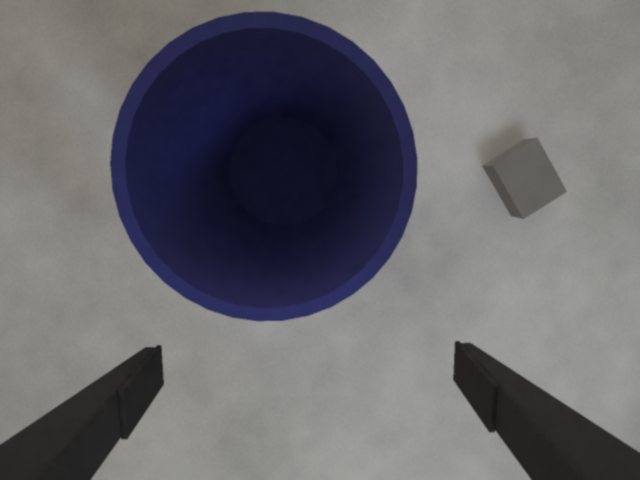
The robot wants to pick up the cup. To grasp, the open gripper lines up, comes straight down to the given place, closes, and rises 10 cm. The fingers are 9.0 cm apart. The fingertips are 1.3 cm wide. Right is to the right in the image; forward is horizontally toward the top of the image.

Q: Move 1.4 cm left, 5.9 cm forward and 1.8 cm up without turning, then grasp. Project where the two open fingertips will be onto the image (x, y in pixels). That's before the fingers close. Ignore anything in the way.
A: (70, 170) and (434, 169)

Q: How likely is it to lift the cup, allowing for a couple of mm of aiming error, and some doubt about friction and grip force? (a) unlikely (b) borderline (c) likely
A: c

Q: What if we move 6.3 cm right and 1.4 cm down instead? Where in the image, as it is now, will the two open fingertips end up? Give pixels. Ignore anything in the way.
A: (360, 345) and (619, 341)

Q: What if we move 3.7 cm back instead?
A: (169, 474) and (448, 468)
